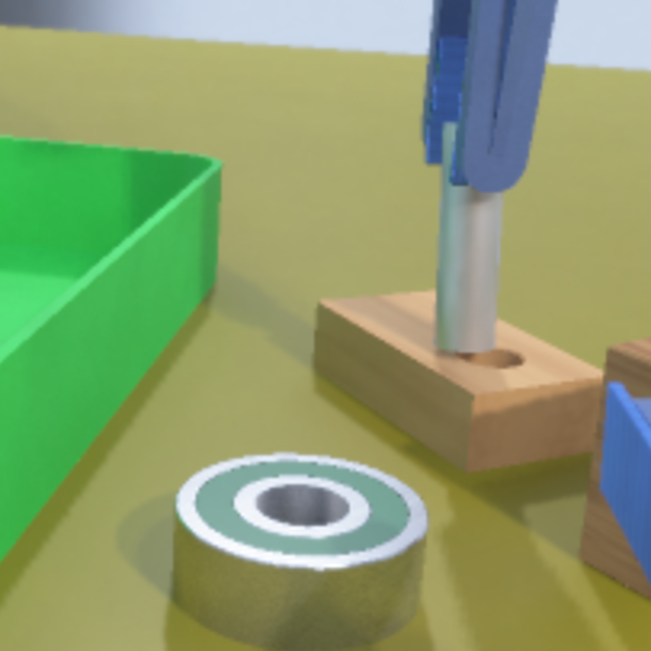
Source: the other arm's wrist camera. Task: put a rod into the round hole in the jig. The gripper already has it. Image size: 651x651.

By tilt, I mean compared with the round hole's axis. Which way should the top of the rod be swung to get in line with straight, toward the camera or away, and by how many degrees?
Toward the camera, 5°

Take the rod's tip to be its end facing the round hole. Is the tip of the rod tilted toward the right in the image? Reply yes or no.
yes

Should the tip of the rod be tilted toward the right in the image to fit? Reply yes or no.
no

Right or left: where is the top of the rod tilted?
left

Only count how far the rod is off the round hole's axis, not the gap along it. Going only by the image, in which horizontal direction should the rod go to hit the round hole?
Rightward

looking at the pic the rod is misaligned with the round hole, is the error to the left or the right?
to the left

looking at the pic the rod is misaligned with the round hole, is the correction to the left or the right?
to the right
